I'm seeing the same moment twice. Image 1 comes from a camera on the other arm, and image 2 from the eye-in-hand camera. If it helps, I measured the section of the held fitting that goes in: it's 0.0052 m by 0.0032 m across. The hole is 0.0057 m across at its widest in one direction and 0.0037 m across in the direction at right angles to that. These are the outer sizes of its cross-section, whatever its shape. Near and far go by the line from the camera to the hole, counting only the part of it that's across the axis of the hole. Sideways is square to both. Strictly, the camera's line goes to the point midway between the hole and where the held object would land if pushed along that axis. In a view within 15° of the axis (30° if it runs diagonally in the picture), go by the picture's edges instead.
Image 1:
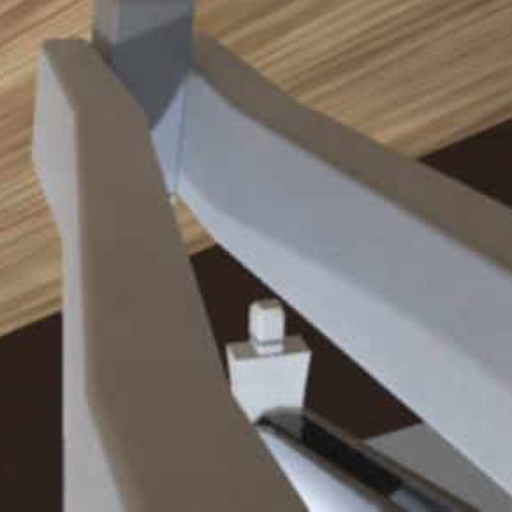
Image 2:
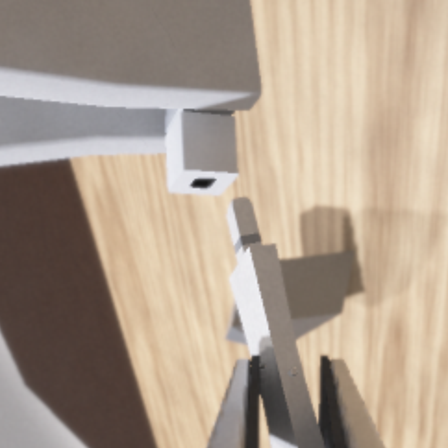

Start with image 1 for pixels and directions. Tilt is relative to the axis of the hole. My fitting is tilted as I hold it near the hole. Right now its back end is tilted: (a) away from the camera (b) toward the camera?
a
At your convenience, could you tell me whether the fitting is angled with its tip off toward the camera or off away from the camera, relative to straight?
Toward
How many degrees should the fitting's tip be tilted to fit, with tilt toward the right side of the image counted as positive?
5.2°
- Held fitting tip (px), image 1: (268, 304)
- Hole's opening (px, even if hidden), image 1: (122, 241)
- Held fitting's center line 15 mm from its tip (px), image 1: (267, 369)
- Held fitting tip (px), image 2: (237, 202)
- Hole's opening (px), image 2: (202, 183)
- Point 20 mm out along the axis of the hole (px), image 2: (207, 287)
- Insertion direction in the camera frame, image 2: [-0.06, -0.99, 0.11]
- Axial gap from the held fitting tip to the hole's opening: 12.0 mm
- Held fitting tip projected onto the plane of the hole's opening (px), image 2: (233, 128)
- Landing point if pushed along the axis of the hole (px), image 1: (277, 243)
